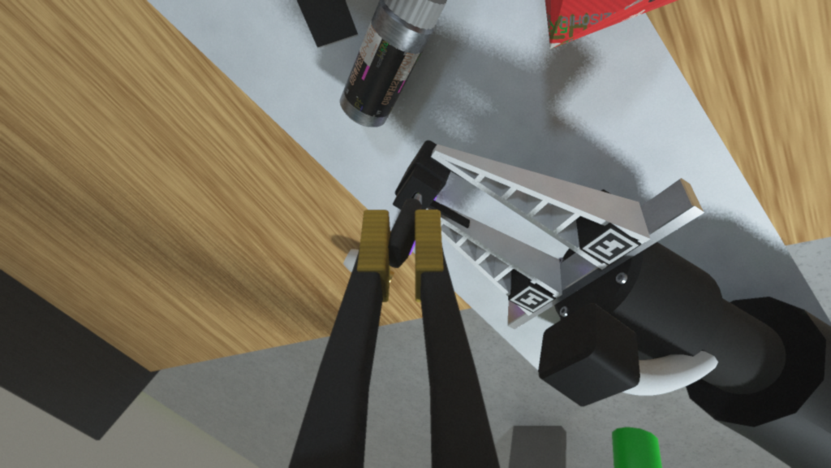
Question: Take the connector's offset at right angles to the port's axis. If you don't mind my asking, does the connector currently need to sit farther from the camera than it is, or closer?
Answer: farther
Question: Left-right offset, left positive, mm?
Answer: -2 mm
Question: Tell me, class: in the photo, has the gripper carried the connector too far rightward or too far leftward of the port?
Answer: It has carried it too far rightward.
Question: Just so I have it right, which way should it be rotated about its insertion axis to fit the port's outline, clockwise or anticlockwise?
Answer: Clockwise
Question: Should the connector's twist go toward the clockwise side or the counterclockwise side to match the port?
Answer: clockwise
